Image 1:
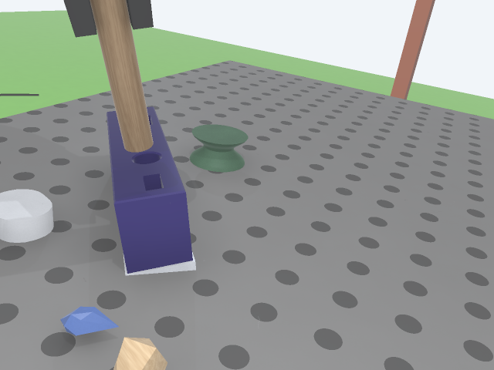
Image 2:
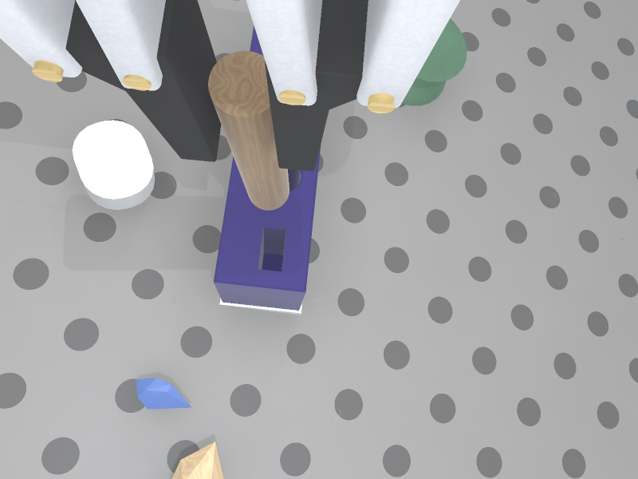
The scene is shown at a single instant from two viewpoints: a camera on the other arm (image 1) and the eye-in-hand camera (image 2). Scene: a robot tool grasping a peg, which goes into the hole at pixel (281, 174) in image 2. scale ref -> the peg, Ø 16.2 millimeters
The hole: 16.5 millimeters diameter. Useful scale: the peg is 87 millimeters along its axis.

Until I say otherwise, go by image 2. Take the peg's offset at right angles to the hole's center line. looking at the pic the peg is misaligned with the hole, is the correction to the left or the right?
to the right
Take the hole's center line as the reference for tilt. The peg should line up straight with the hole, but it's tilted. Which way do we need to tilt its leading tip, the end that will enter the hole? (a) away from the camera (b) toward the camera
b
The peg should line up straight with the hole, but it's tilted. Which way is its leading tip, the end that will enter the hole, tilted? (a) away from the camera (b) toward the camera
a
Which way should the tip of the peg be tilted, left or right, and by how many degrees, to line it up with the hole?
Left, 4 degrees
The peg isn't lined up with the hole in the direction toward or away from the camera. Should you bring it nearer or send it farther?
Farther
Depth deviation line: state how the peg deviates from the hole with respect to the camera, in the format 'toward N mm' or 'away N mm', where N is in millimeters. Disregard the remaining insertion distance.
toward 13.5 mm
